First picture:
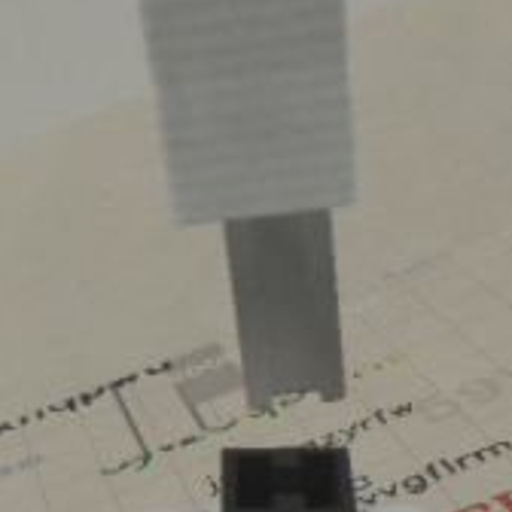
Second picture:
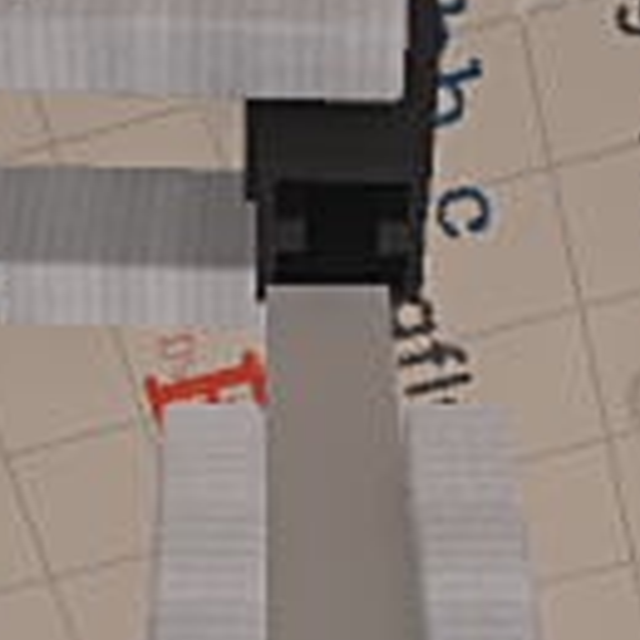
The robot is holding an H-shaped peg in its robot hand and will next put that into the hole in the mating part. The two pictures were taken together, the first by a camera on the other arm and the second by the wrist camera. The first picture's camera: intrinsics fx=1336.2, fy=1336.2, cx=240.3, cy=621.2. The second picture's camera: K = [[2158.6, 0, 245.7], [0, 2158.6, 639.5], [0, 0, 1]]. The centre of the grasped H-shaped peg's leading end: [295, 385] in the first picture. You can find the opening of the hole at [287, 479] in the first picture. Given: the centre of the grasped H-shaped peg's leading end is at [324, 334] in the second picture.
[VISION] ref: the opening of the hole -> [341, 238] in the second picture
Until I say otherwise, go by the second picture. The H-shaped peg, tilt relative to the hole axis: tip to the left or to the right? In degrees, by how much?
left, 1°
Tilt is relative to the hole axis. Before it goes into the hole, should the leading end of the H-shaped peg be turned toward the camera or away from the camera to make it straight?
toward
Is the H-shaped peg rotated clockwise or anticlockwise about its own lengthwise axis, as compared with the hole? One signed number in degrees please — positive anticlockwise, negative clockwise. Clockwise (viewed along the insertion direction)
0
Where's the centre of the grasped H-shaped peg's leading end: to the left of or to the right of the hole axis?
left
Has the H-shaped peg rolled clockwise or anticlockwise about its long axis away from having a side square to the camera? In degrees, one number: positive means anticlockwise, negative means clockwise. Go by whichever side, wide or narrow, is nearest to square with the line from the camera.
-3
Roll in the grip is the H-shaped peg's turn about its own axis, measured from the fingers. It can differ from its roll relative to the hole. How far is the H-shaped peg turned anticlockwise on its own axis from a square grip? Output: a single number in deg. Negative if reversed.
0
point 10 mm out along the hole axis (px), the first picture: [288, 396]
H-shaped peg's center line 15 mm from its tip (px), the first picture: [280, 243]
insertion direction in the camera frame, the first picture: [0.01, 0.79, 0.62]
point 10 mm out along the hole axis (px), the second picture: [342, 312]
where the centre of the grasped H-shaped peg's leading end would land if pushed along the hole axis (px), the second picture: [324, 244]
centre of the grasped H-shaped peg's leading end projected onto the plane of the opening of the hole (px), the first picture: [293, 486]
